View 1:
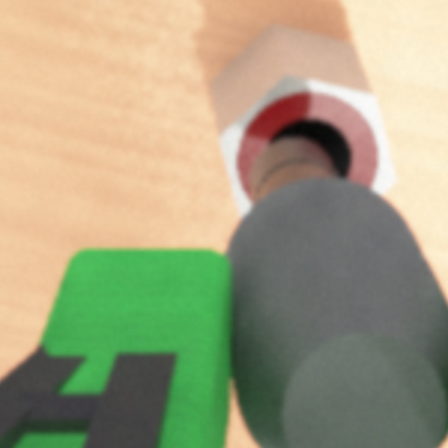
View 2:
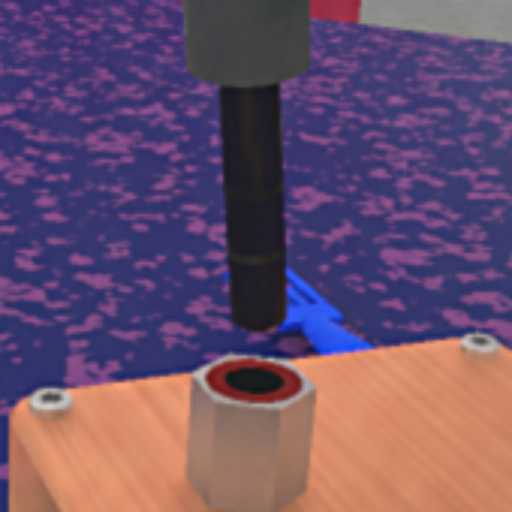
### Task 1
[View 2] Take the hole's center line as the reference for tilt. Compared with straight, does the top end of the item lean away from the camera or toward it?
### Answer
toward
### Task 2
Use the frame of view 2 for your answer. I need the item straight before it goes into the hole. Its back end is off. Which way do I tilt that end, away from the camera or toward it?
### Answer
Away from the camera.
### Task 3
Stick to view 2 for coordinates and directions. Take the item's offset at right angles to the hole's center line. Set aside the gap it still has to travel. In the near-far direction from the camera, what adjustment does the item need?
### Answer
Move it farther from the camera.
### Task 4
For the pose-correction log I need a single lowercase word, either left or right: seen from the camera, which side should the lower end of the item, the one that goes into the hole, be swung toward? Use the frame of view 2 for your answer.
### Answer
left
